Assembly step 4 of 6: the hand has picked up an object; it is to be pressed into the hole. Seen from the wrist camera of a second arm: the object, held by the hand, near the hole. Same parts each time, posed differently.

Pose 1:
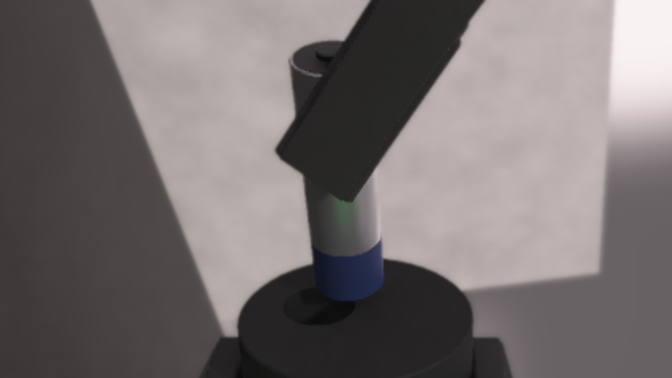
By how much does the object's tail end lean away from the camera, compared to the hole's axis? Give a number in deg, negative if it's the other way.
-8.0
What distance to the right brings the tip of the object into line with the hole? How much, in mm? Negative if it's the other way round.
-6.5
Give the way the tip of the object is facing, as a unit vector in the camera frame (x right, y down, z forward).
[0.00, 0.78, 0.63]

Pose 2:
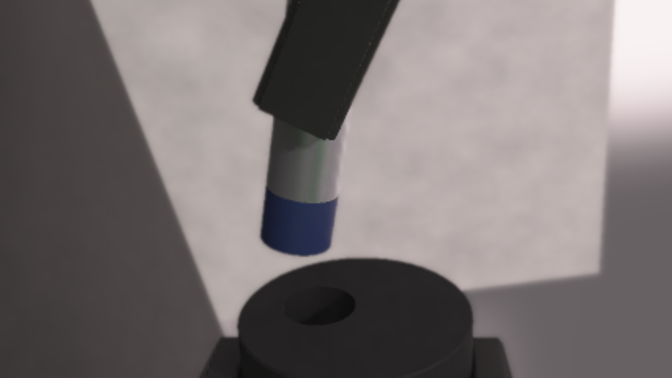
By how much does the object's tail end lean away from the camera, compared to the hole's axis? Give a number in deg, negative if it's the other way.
+2.2
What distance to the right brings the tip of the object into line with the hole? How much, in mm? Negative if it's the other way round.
+3.8
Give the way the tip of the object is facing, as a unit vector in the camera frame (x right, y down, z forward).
[-0.19, 0.88, 0.44]

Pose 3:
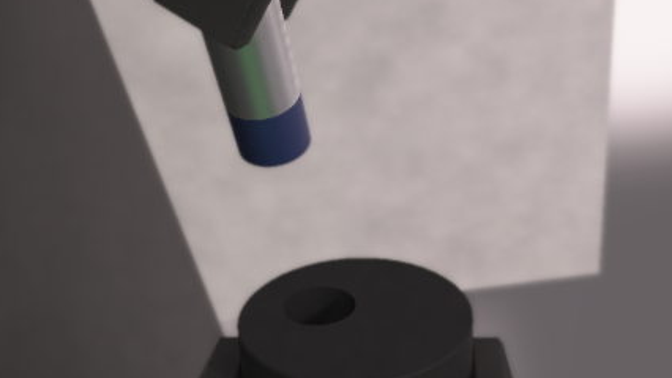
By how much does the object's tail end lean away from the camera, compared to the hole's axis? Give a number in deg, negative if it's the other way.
-16.5
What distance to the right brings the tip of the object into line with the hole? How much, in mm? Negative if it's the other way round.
+6.2
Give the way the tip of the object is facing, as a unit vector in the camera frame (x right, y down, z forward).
[0.07, 0.66, 0.74]

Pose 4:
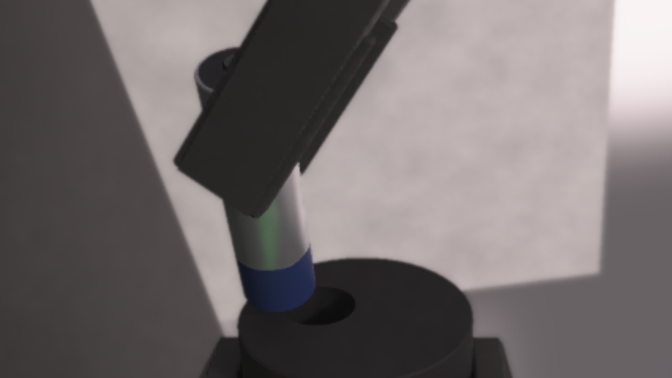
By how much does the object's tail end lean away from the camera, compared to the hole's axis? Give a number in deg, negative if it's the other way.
-14.8
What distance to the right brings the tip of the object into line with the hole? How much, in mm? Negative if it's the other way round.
+7.5
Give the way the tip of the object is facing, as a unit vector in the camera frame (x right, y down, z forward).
[0.00, 0.70, 0.72]

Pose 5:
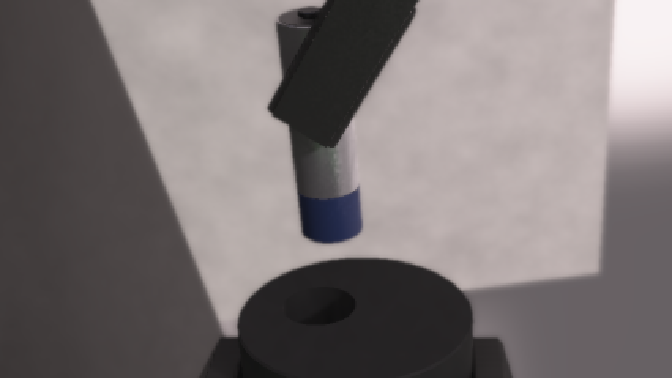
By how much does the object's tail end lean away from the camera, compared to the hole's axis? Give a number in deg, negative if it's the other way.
-0.9
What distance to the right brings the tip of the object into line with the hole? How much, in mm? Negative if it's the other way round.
-3.8
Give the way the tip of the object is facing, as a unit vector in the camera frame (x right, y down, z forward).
[0.03, 0.85, 0.53]
